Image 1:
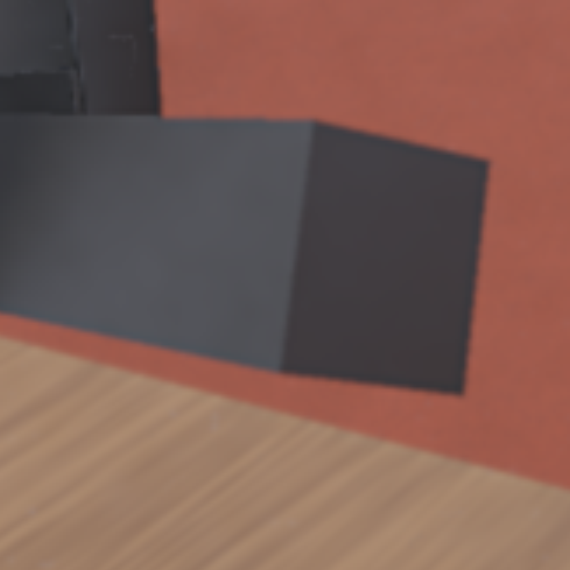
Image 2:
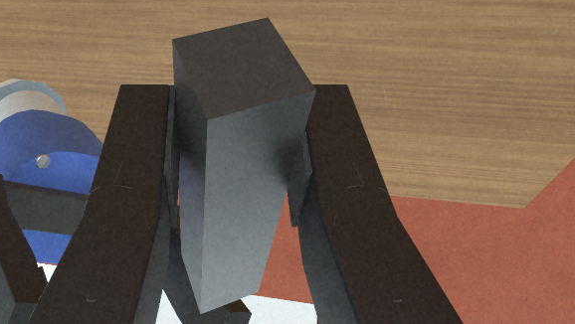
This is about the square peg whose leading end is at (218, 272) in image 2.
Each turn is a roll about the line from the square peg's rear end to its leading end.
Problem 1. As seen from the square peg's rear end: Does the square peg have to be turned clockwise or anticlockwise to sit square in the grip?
Clockwise

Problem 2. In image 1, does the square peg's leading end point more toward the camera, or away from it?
Toward
